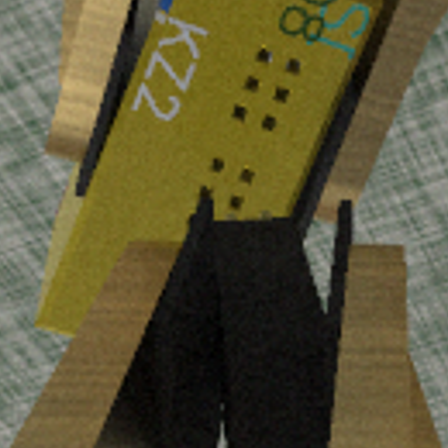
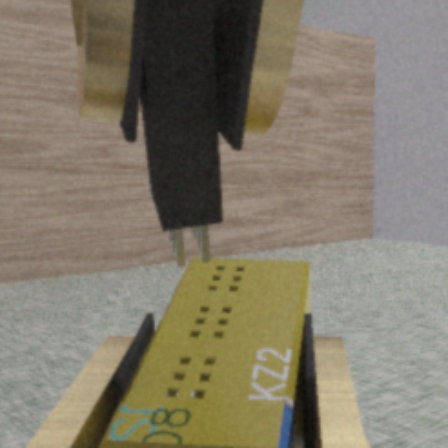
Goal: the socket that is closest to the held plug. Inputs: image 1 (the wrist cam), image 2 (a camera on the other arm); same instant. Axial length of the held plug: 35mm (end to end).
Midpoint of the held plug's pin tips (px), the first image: [249, 249]
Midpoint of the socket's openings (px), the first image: [221, 198]
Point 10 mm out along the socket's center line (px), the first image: [226, 237]
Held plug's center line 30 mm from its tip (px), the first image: [275, 386]
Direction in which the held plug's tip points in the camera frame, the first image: [-0.17, -0.22, 0.96]
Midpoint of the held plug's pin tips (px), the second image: [189, 250]
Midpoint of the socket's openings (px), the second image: [210, 321]
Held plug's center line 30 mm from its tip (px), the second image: [171, 34]
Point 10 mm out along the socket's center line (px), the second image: [205, 263]
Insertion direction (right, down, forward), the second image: [0.01, 0.89, 0.46]
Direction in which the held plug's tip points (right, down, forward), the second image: [-0.01, 0.84, 0.54]
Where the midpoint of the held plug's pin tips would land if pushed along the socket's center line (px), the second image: [196, 322]
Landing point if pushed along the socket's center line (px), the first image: [241, 200]

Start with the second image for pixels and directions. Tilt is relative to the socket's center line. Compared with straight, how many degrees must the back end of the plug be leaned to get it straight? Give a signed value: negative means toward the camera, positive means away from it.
+5°

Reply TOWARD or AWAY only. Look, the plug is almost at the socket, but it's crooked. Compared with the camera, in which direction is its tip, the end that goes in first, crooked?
AWAY

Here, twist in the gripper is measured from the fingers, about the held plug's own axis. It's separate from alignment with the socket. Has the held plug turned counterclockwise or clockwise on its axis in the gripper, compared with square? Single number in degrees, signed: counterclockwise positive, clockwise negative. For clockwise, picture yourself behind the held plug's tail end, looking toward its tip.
1

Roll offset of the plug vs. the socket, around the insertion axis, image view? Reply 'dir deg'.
ccw 23

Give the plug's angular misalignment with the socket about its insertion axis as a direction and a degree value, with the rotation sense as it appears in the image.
anticlockwise 23 deg

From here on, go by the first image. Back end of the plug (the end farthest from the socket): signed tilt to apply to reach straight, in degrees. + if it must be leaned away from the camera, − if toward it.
5°

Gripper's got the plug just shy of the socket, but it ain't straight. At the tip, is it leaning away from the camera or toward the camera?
Away

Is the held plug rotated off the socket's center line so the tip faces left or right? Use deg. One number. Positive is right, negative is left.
-1
